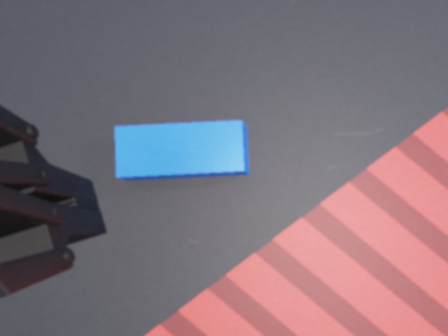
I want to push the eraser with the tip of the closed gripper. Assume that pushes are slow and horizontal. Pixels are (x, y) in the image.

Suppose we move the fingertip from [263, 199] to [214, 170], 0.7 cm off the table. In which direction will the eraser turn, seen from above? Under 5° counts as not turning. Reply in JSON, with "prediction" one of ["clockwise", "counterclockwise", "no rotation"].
{"prediction": "counterclockwise"}
